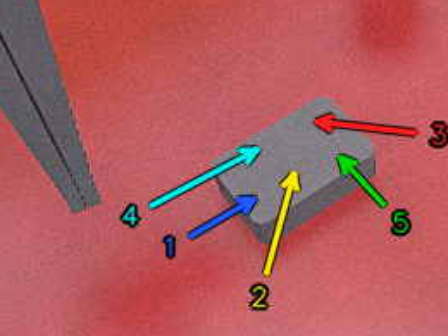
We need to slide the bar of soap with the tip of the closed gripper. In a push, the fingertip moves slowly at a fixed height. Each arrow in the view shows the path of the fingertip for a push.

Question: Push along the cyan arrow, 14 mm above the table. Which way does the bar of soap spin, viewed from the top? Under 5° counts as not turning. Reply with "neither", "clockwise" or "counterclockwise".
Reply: clockwise
